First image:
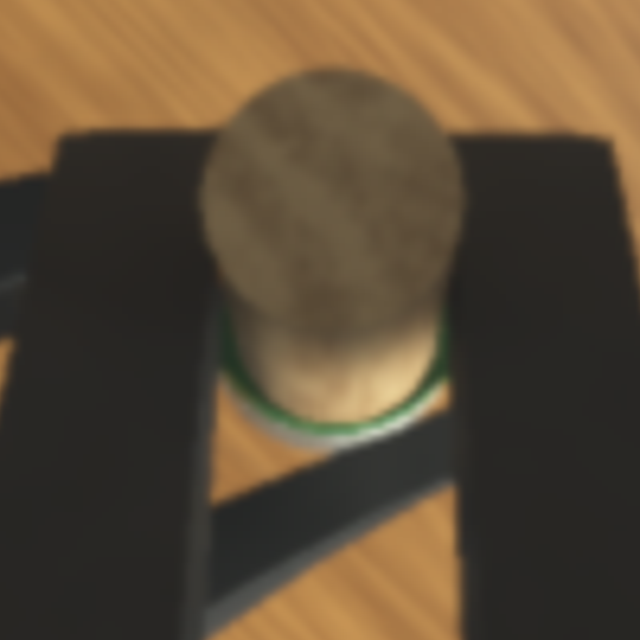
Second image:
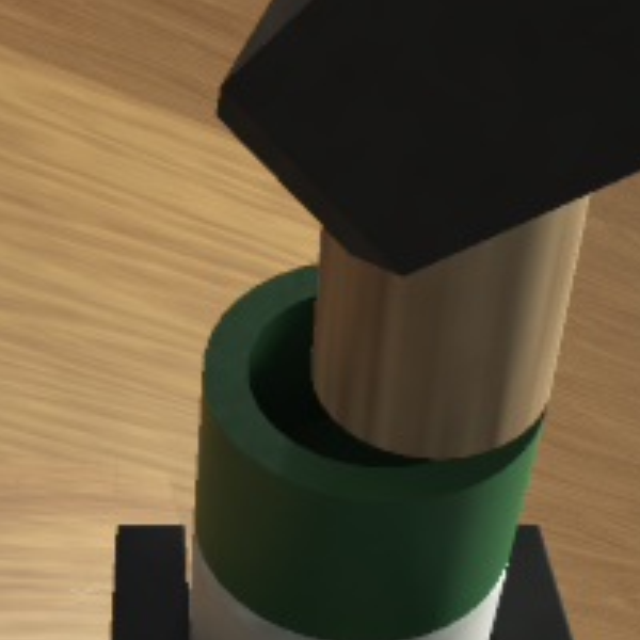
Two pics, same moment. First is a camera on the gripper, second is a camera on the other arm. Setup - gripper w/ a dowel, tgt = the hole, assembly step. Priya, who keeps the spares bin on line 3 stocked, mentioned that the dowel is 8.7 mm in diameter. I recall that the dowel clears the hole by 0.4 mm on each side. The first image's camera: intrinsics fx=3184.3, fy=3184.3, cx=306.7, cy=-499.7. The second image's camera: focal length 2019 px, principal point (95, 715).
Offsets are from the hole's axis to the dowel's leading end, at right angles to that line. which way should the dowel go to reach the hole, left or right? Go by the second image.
left

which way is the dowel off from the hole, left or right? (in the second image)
right

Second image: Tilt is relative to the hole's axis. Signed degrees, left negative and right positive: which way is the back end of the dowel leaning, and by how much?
-2°

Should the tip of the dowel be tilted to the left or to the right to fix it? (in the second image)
The tip should be tilted to the left.

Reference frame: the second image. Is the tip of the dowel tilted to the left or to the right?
The tip is tilted to the right.
